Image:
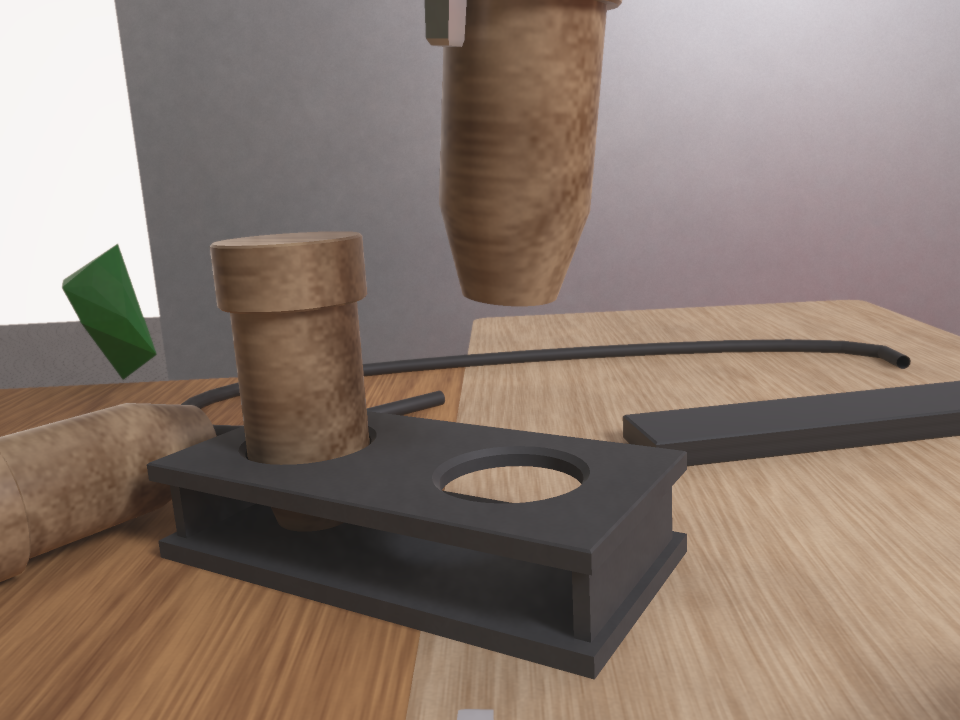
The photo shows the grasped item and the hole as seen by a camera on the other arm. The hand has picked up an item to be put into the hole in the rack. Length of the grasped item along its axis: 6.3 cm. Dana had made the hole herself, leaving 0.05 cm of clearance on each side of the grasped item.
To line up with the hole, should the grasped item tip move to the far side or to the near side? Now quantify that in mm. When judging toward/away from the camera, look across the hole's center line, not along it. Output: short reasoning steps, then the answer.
Lower end at (509, 294), hole at (510, 472)
Gap along the axis ≈ 34.6 mm
Pushed straight in, it lands at (517, 471)
Its miss has a component of 0.2 px to the far side
Scale that way ≈ 1.85 px/mm
Offset = 0.2 / 1.85 = 0.1 mm
Final answer: Near side, 0.1 mm

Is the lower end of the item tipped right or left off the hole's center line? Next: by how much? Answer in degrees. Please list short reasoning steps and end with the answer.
Lower end at (509, 294)
50 mm back along its center line: (525, 1)
If it were straight, that would be at (495, 4)
The difference has a component of 29.7 px right
At about 5.94 px/mm, that's 29.7 / 5.94 = 5.0 mm
Its upper end leans asin(5.0 / 50) = 6° that way, so its lower end points left
Final answer: Left, 6 degrees

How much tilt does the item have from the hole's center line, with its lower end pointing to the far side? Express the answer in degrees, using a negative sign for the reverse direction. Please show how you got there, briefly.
If it were straight, the item would be seen about 81° from end-on
It's seen about 77° from end-on
Its upper end leans 81 - 77 = 4° to the near side, so its lower end points to the far side
Final answer: +4
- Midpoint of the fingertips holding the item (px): (517, 53)
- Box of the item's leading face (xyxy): [462, 284, 556, 306]
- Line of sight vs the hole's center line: 69 degrees
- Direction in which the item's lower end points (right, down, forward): [-0.04, 0.95, 0.30]
